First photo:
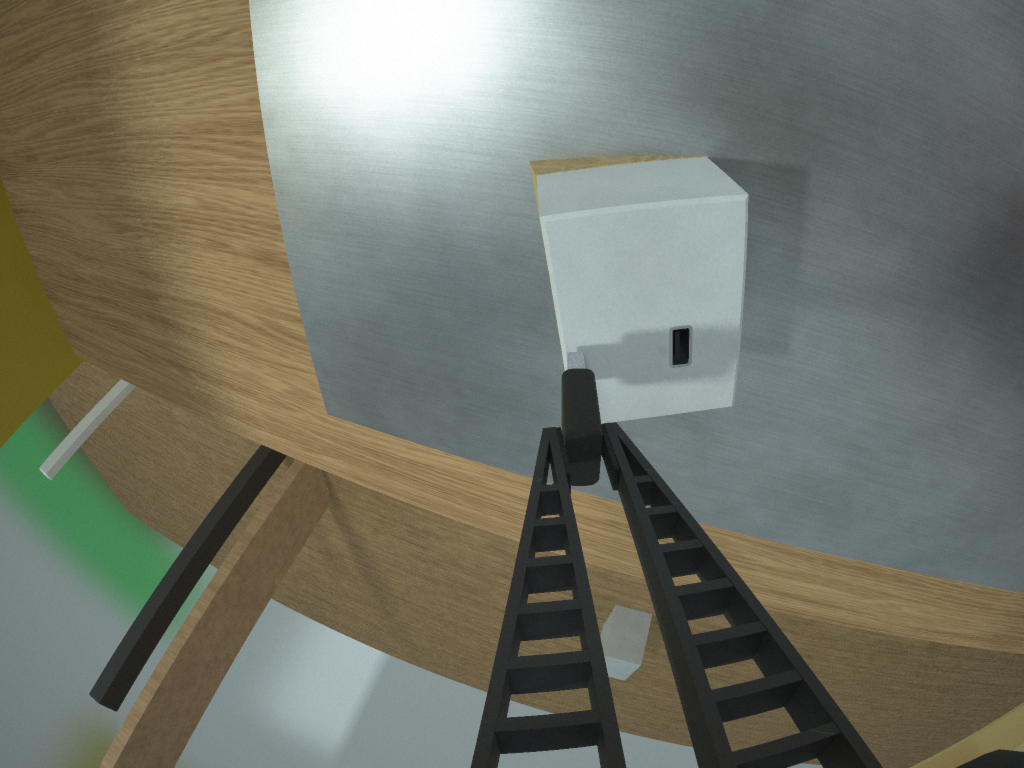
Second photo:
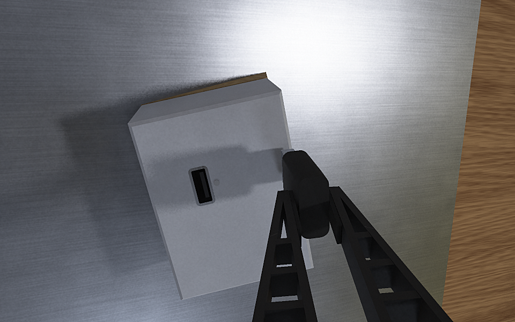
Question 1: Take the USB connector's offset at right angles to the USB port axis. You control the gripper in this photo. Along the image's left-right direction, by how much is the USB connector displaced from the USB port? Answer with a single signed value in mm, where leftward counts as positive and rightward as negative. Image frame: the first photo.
+30.3 mm

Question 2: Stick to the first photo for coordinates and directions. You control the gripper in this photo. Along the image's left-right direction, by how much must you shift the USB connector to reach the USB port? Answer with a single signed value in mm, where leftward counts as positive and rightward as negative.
-30.3 mm

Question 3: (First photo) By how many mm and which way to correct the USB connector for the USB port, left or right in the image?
30.3 mm right

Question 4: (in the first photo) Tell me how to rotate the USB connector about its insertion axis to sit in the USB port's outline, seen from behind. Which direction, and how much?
Counterclockwise, 7 degrees

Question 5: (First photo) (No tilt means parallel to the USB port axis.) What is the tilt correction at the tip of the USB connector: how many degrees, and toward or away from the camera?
2° toward the camera
